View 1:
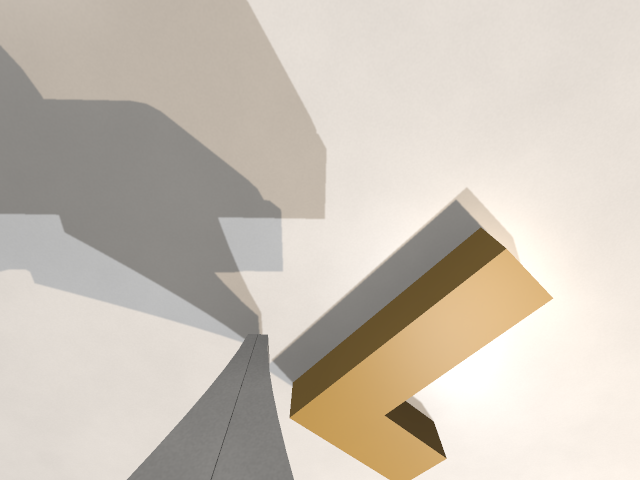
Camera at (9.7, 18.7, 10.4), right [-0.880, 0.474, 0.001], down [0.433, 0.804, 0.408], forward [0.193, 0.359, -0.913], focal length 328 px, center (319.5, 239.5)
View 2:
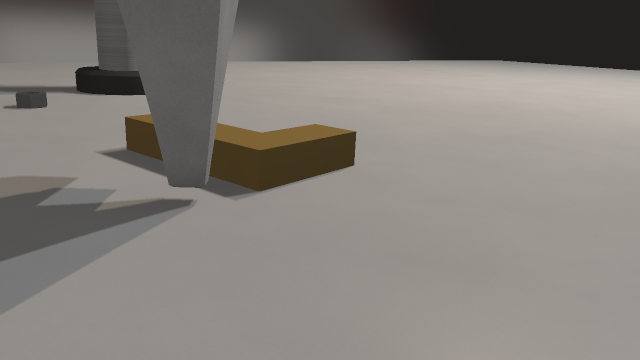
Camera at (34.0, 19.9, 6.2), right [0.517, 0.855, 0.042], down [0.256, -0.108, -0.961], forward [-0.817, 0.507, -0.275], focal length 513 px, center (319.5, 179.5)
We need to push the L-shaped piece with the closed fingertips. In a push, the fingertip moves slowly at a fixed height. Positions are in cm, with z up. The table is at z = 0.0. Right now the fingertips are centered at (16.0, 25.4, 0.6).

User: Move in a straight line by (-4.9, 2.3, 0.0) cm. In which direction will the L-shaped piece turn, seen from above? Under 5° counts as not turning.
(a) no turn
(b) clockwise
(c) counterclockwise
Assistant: b
